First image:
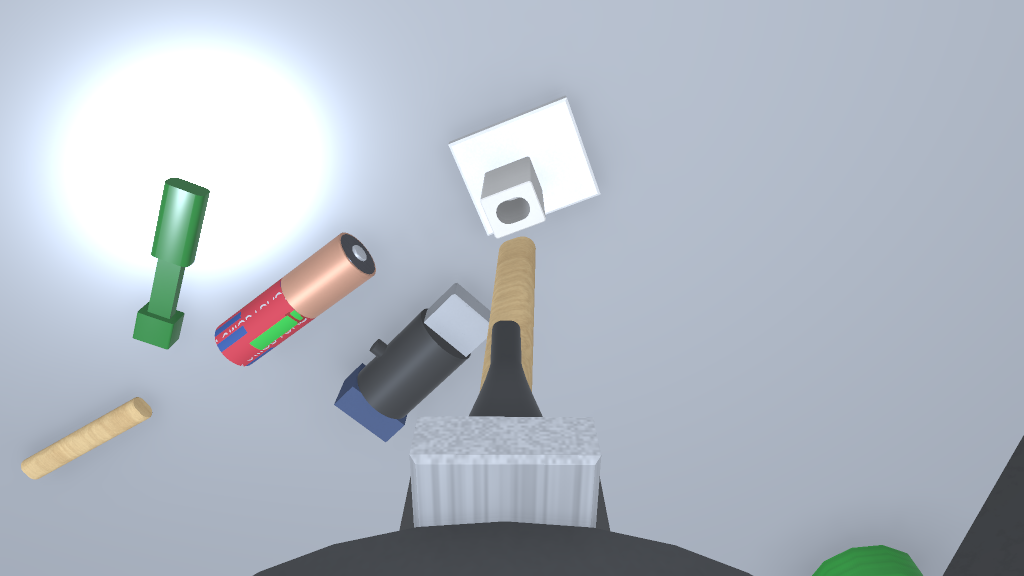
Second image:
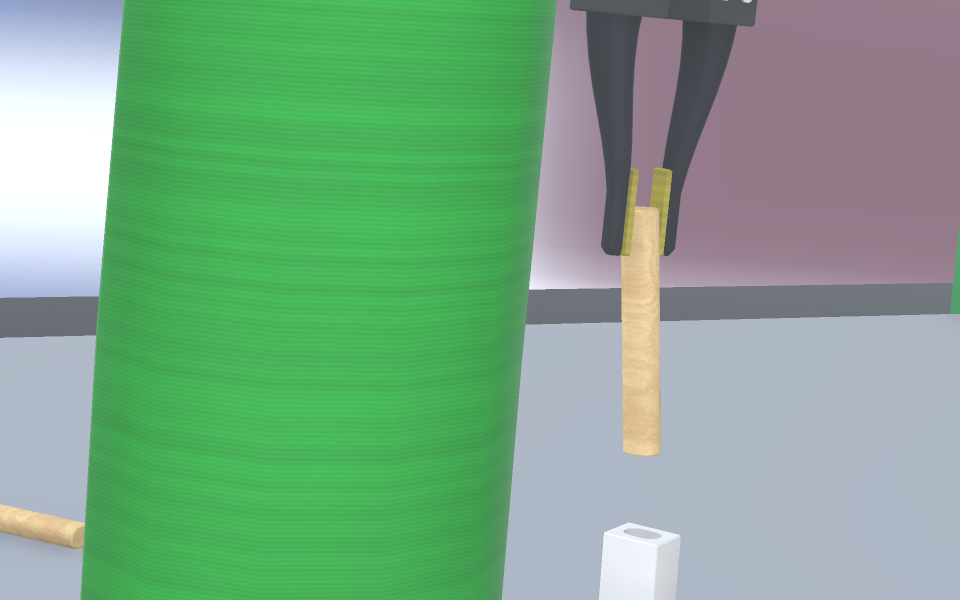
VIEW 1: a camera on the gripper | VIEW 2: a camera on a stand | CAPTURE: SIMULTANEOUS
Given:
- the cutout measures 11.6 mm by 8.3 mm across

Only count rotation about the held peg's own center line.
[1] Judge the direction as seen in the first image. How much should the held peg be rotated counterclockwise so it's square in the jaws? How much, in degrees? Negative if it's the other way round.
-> -21.5
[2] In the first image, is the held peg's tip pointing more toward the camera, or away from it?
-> Away
